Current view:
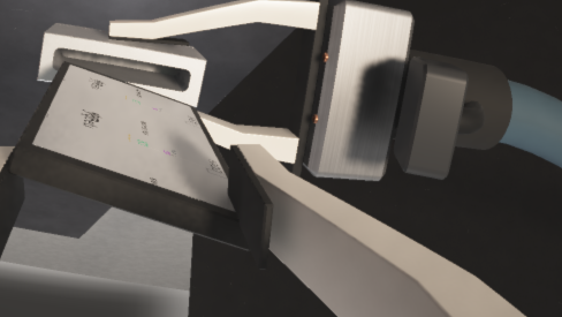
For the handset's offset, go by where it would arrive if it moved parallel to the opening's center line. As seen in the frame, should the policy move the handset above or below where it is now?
Above
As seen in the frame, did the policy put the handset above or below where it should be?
Below
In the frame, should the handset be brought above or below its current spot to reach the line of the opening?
Above
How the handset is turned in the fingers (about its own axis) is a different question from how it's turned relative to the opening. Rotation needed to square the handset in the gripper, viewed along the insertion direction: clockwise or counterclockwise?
Counterclockwise
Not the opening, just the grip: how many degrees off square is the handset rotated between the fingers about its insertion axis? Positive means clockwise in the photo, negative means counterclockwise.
20°
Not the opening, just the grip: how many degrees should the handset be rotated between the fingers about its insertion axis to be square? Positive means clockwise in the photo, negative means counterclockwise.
-20°
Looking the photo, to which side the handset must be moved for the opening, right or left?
Left
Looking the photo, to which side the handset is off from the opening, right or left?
Right
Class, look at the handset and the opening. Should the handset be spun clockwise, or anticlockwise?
anticlockwise
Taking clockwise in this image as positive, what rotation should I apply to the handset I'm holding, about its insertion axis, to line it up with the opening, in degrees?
-10°
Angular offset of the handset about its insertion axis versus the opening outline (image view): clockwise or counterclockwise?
clockwise
